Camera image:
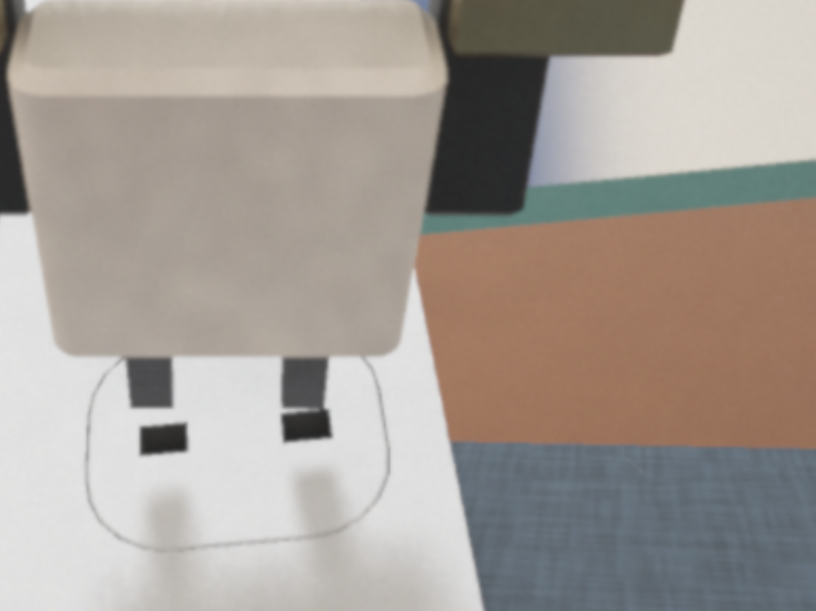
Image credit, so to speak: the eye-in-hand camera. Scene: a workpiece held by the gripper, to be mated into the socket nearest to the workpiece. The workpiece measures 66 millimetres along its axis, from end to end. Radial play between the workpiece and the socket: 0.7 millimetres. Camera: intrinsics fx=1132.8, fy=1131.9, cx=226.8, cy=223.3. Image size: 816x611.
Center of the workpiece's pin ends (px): (227, 399)
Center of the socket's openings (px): (234, 432)
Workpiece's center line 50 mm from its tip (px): (227, 142)
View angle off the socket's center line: 31°
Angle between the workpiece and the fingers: 11°
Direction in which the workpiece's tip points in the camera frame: [0.00, 0.71, 0.71]
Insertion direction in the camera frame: [0.10, 0.65, 0.75]
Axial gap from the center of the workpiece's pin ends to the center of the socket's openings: 9.0 mm
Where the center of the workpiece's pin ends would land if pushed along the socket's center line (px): (233, 431)
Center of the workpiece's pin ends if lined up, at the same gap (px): (228, 400)
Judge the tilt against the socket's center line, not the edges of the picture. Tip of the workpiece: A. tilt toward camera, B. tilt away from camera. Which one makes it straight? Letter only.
B
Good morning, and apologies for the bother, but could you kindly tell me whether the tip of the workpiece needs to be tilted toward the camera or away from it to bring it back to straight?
Away
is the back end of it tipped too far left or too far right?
right
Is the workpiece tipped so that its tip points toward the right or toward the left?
Its tip points toward the left.
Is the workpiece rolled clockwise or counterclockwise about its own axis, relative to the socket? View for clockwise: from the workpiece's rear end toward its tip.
Clockwise
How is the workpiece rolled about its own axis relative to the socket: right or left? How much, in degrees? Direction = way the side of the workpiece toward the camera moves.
Left, 3°
